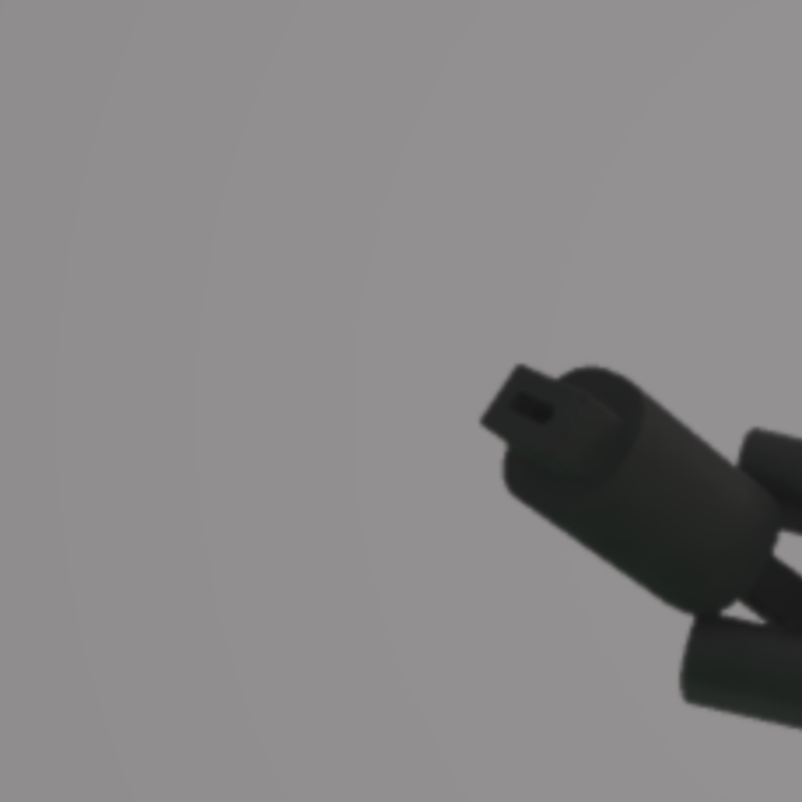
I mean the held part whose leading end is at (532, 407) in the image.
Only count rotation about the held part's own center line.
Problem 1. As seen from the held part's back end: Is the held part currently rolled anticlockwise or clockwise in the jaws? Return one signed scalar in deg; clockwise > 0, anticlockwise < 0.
-22

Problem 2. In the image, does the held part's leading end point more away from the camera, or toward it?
Toward

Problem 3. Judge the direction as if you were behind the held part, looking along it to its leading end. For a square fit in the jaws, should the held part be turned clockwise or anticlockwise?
Clockwise

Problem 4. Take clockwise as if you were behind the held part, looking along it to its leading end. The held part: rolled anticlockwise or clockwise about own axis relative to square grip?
Anticlockwise
